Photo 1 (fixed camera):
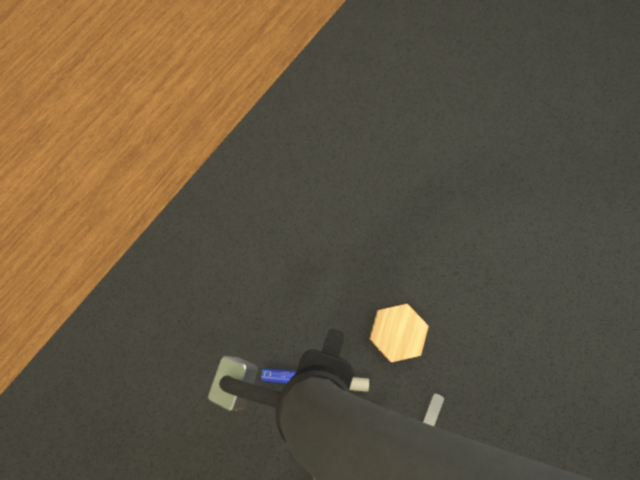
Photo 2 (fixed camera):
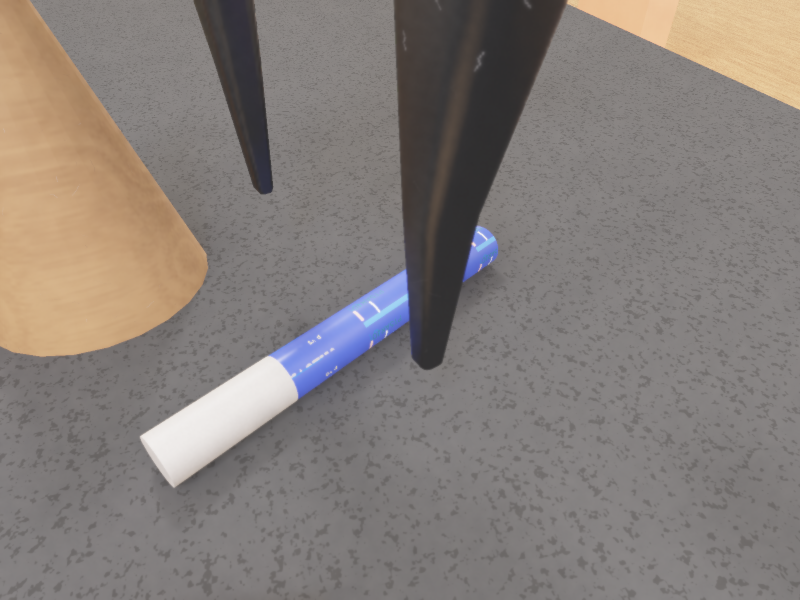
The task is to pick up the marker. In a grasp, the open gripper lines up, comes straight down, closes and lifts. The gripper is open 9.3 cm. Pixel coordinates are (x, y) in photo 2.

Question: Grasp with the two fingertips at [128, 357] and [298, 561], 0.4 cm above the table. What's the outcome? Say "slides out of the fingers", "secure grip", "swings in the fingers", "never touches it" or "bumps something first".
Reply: secure grip
